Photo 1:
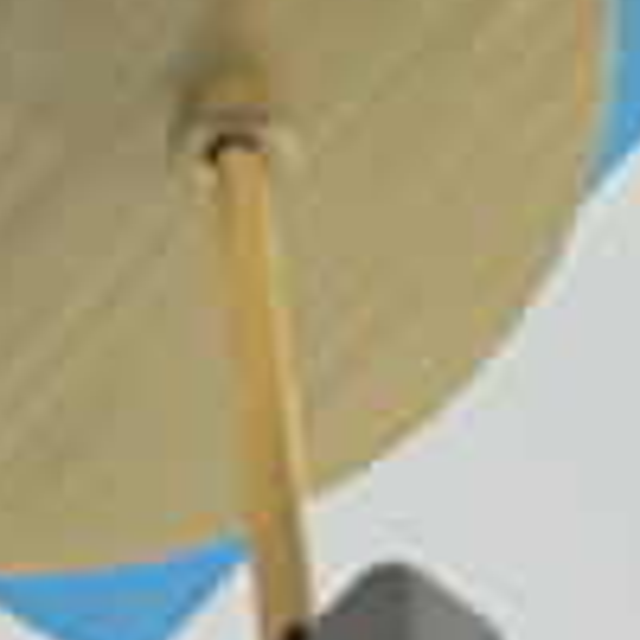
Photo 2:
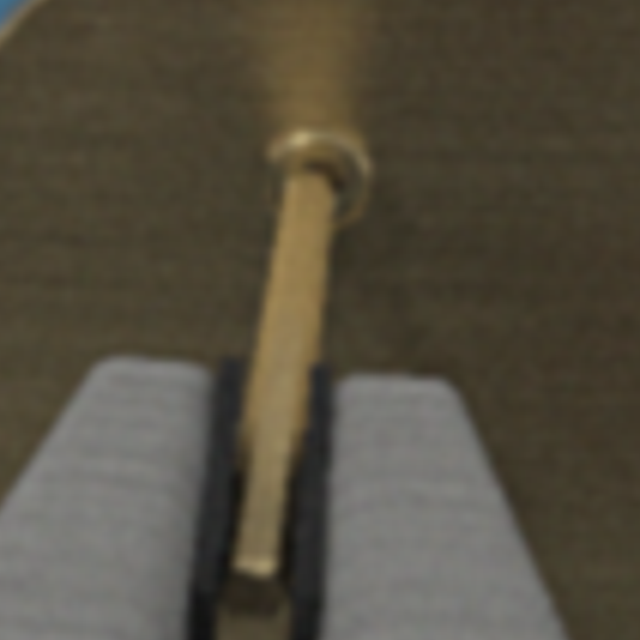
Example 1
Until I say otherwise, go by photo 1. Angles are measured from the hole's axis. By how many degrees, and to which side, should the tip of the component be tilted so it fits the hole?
3° to the right
